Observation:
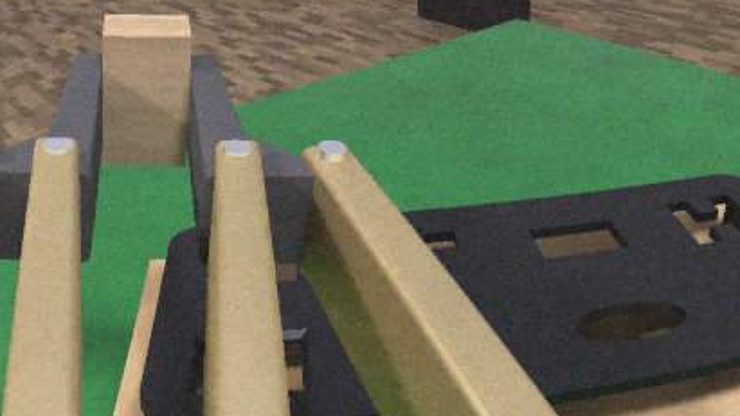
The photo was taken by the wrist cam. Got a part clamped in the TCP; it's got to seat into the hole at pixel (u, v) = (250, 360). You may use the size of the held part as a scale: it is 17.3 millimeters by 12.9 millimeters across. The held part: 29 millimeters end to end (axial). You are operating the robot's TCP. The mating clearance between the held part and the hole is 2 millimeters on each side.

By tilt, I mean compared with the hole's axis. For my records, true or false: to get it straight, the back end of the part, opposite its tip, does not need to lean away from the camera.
False
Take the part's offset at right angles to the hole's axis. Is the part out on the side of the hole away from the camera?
Yes
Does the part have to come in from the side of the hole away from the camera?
Yes
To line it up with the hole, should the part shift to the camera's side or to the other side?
the camera's side
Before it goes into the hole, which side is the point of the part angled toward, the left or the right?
It's angled toward the left.
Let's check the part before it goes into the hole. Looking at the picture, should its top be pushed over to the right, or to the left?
Left
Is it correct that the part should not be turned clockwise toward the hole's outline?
No
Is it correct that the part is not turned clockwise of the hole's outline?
Yes
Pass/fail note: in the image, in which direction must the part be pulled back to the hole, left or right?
Right
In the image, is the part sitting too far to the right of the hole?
No
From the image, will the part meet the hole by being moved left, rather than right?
No
